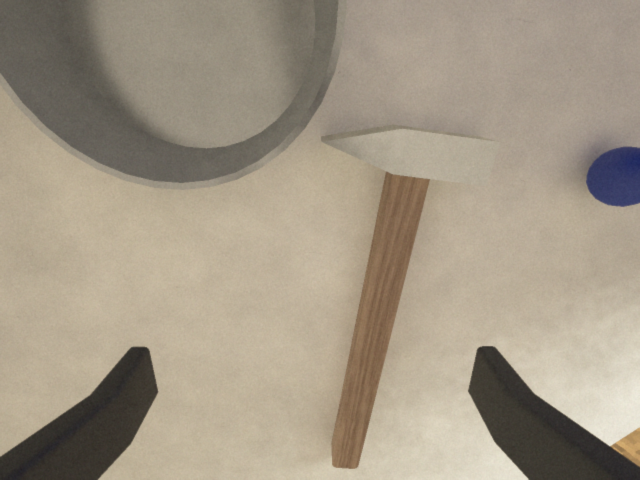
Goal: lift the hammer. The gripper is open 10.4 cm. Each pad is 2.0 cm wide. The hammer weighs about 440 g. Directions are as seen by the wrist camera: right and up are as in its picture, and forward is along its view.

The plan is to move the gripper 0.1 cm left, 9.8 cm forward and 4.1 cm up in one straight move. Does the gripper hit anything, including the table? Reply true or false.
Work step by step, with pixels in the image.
Path of the gripper's tip: (314, 371) to (314, 243)
Height above the table: 13.6 cm to 3.0 cm
Nothing is in the way.
Answer: false
